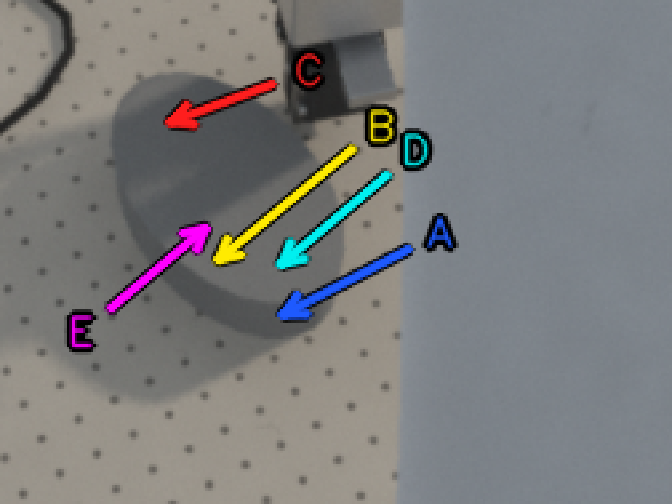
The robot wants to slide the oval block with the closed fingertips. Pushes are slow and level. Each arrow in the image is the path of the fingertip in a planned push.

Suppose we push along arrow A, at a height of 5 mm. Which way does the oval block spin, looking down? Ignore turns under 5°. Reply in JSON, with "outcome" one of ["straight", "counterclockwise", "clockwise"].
{"outcome": "clockwise"}
